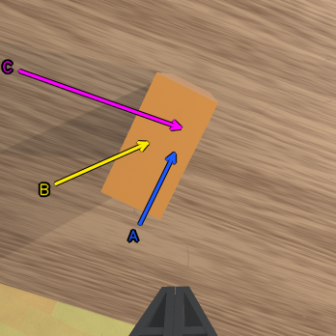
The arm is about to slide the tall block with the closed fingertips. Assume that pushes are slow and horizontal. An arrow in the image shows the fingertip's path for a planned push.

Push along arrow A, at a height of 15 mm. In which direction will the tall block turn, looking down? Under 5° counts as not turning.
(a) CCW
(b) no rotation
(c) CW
a
